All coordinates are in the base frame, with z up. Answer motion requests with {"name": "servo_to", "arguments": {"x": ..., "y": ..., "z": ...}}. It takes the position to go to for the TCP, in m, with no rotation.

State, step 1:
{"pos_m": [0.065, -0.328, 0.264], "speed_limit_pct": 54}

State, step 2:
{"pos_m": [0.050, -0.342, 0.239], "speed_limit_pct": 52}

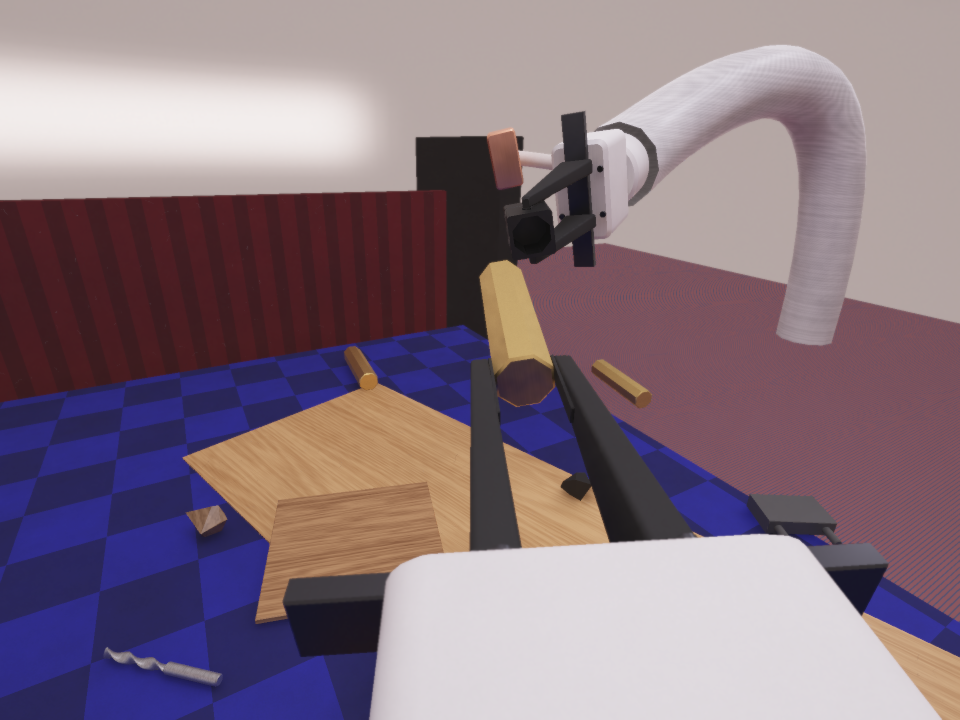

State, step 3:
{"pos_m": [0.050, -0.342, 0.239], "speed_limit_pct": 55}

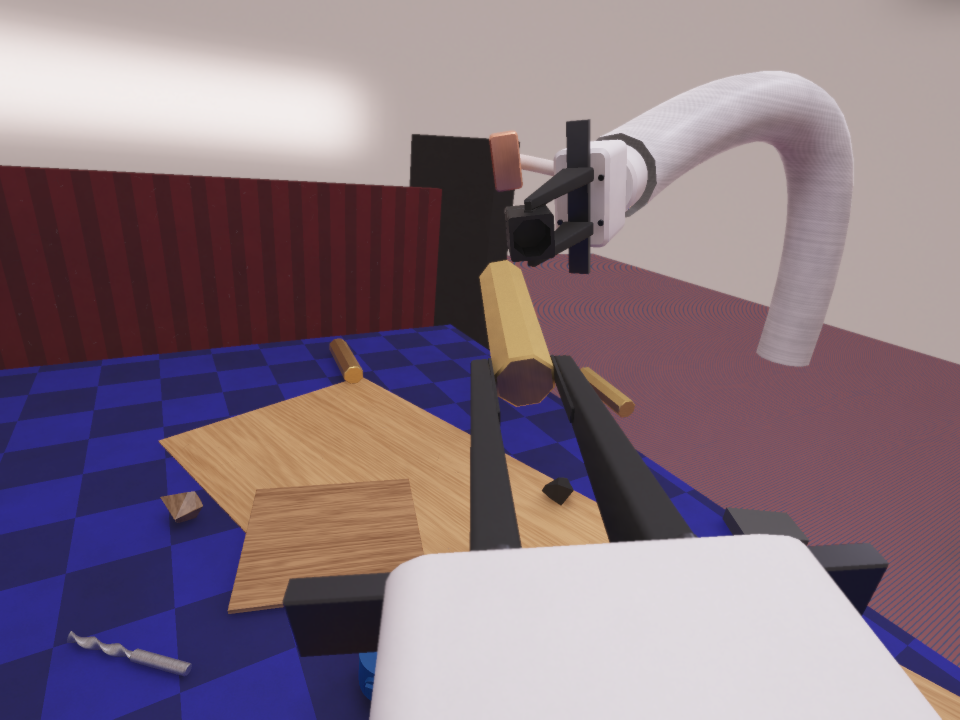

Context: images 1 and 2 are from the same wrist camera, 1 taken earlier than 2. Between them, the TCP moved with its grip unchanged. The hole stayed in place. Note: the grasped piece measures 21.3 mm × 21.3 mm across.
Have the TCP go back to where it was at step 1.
{"name": "servo_to", "arguments": {"x": 0.065, "y": -0.328, "z": 0.264}}
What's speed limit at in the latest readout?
55%
